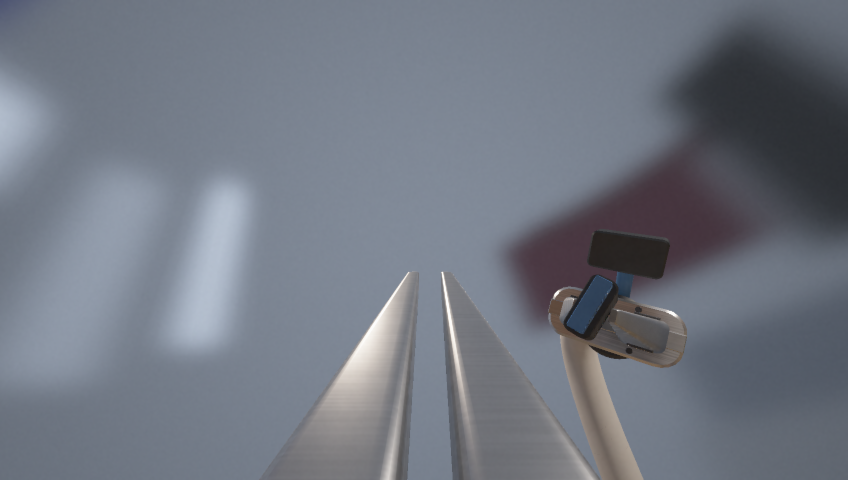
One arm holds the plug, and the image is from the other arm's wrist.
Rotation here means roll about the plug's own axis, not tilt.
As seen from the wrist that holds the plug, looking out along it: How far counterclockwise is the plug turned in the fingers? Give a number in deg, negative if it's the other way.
15.6

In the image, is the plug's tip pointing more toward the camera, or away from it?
toward
